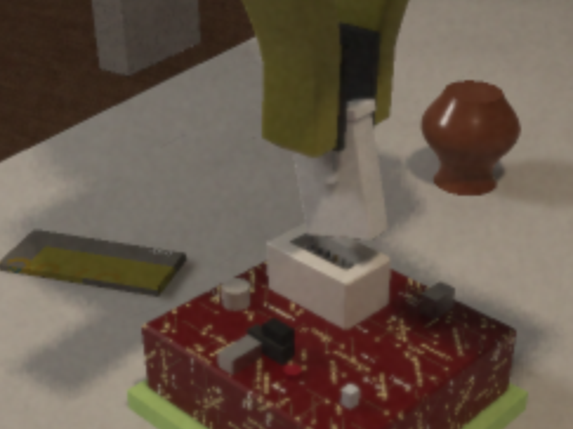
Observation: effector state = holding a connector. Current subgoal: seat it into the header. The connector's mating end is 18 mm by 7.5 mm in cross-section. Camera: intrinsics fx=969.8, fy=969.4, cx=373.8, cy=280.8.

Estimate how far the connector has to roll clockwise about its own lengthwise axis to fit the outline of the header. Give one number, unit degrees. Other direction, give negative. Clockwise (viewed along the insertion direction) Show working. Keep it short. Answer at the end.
Across its tip, its midline runs from [315, 229] to [380, 234]
Matched to the header, that would run from [319, 227] to [377, 236]
So it's rolled about 9° counterclockwise
So: 9
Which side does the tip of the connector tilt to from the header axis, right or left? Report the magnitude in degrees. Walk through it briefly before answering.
Tip at [347, 231]
10 mm back along its center line: [340, 190]
If it were straight, that would be at [348, 192]
The difference has a component of 7.9 px left
At about 4.49 px/mm, that's 7.9 / 4.49 = 1.8 mm
Its tail end leans asin(1.8 / 10) = 10° that way, so its tip points right
So: 10° right
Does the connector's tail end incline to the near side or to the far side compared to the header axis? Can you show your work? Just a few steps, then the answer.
If it were straight, the connector would be seen about 60° from end-on
It's seen about 71° from end-on
Its tail end leans 71 - 60 = 11° to the far side, so its tip points to the near side
So: far side
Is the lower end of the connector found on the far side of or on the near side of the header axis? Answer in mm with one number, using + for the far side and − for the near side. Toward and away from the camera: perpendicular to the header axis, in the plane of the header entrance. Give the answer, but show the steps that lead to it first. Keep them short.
Tip at [347, 231], header at [328, 249]
Gap along the axis ≈ 6.9 mm
Pushed straight in, it lands at [346, 257]
Its miss has a component of 7.7 px to the near side
Scale that way ≈ 2.23 px/mm
Offset = 7.7 / 2.23 = 3.5 mm
So: -3.5
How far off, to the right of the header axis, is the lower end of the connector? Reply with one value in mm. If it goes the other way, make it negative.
4.3
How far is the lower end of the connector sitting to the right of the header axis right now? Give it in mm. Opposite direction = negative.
4.3
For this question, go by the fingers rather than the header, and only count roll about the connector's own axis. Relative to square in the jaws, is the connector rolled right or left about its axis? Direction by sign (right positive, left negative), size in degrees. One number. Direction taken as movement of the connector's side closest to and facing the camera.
0
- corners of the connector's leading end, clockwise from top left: [306, 235], [324, 223], [389, 228], [372, 240]
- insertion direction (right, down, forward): [-0.04, 0.84, 0.54]
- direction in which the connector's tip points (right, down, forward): [0.14, 0.91, 0.38]
